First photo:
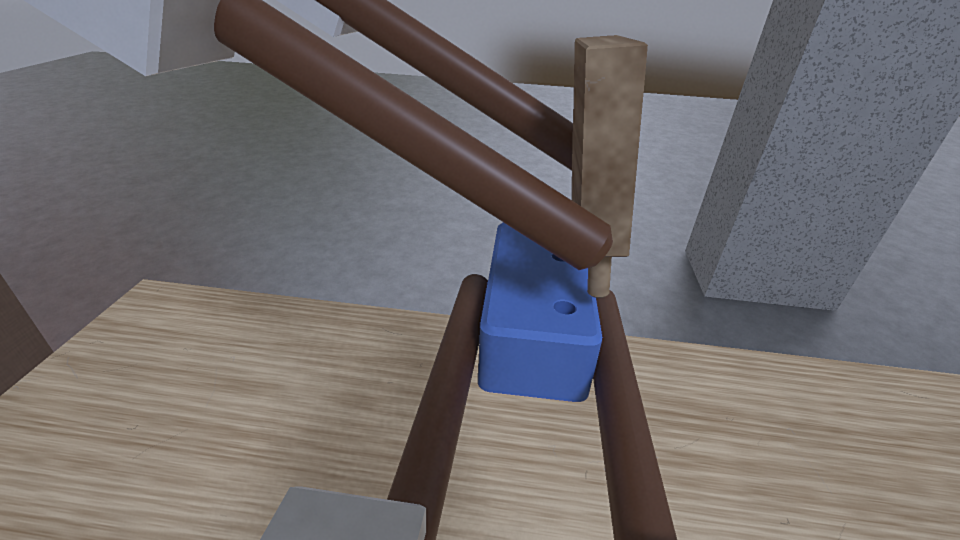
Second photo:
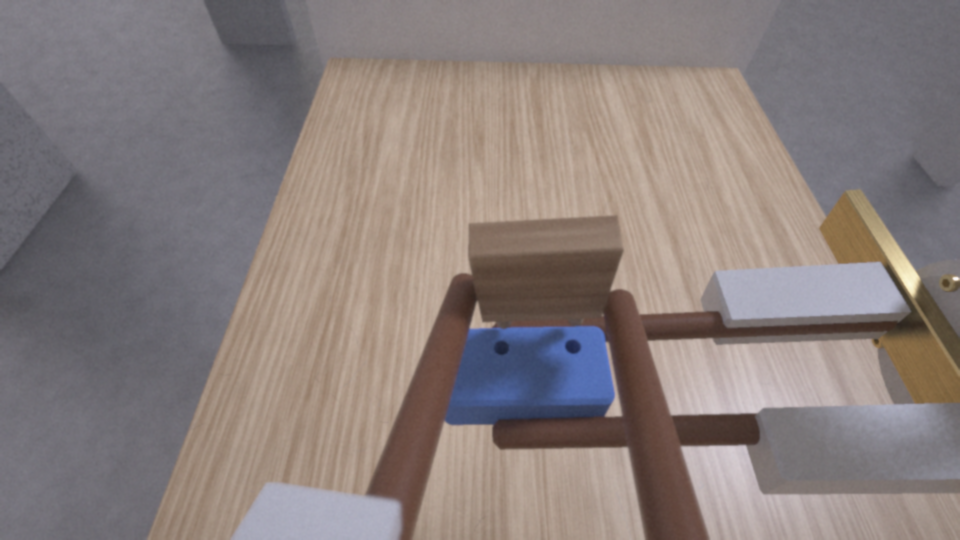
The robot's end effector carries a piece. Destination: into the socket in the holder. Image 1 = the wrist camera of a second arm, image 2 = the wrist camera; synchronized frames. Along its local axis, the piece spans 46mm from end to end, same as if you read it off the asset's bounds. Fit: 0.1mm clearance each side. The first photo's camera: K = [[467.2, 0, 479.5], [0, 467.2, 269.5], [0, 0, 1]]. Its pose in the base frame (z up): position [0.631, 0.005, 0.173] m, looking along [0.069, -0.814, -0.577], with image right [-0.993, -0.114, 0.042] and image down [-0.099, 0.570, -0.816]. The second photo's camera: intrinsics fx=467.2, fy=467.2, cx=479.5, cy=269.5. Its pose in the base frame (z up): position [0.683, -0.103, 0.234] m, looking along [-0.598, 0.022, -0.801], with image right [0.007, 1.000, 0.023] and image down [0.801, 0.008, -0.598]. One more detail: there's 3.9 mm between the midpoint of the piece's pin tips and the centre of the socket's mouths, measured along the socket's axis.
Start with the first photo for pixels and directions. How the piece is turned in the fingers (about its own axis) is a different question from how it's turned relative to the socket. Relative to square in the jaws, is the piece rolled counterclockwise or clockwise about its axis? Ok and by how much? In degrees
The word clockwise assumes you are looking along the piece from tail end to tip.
counterclockwise, 8°

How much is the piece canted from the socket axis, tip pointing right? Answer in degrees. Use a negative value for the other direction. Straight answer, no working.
7

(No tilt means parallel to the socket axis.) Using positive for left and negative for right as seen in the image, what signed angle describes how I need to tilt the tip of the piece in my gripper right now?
7°

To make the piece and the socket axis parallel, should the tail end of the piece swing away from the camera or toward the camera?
toward

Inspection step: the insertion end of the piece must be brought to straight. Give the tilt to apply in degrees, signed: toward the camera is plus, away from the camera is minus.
-3°

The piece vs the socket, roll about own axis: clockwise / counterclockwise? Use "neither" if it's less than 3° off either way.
neither

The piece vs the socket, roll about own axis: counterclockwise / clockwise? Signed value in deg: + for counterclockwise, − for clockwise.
-1

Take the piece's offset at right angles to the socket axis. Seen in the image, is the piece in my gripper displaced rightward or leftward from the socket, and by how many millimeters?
Rightward, 6 mm

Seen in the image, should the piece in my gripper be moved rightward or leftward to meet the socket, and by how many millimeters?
Leftward, 6 mm
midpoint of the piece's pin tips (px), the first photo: [593, 269]
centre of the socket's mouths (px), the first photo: [562, 279]
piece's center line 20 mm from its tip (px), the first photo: [597, 182]
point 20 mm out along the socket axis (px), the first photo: [576, 199]
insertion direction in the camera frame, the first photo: [-0.04, 0.84, 0.54]
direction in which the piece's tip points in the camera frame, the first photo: [0.07, 0.88, 0.47]
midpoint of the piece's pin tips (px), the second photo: [539, 321]
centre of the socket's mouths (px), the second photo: [537, 346]
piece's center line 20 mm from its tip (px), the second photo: [540, 291]
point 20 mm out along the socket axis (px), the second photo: [543, 311]
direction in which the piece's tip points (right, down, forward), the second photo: [0.09, 0.49, 0.87]
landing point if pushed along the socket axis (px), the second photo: [538, 328]
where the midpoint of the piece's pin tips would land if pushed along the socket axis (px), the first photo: [590, 284]

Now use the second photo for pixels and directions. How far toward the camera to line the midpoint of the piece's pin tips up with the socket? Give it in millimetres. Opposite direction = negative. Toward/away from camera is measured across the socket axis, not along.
6

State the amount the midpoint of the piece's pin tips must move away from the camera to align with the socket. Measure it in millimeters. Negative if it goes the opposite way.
-6
